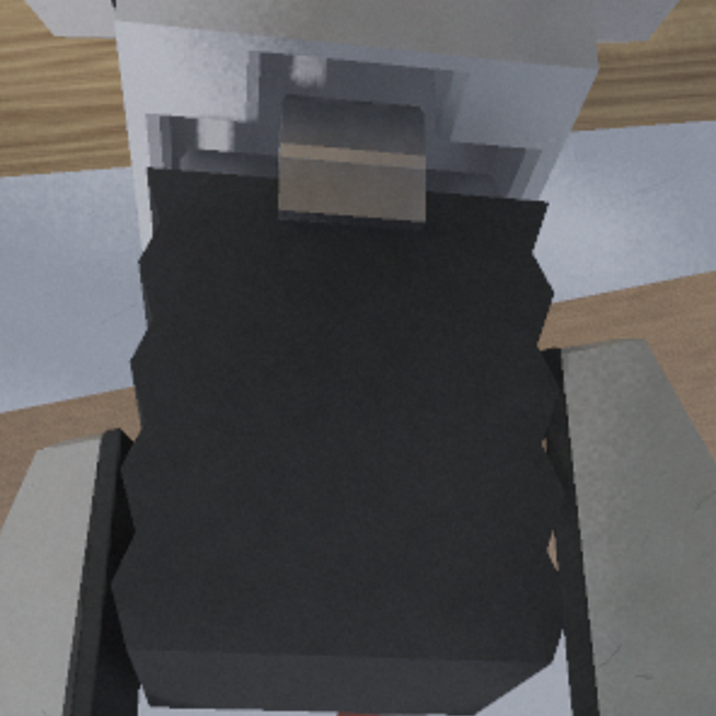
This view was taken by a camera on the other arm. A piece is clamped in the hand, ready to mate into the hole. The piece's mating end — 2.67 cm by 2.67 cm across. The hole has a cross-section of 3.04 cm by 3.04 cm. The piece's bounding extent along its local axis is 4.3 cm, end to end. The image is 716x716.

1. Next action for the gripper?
It's lined up and straight, so push it straight in.
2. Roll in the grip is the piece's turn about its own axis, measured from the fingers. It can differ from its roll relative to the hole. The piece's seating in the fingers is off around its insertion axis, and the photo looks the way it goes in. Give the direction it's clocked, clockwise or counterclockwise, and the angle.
clockwise, 24°
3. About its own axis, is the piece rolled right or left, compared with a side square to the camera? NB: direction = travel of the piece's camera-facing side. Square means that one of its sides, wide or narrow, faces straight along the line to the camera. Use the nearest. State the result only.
Right
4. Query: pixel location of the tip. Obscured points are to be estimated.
(336, 199)
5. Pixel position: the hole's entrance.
(337, 194)
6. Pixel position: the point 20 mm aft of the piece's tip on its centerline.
(332, 405)
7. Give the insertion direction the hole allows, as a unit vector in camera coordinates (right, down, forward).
[0.01, -0.95, 0.31]
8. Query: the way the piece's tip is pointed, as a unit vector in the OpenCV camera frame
[0.01, -0.95, 0.31]
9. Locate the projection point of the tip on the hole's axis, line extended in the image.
(337, 195)
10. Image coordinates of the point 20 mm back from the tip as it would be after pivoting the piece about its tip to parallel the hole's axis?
(332, 405)
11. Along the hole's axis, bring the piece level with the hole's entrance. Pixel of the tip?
(336, 197)
